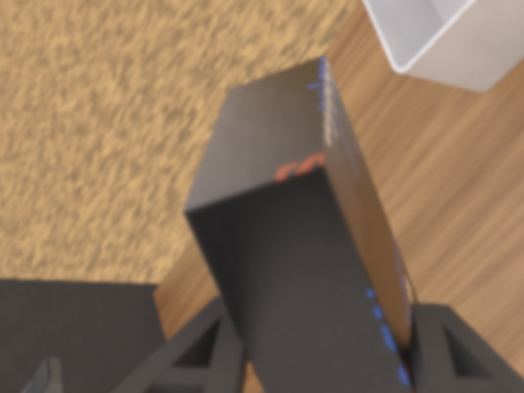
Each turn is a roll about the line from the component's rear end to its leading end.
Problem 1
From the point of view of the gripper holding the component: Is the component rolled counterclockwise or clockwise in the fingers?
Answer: Counterclockwise
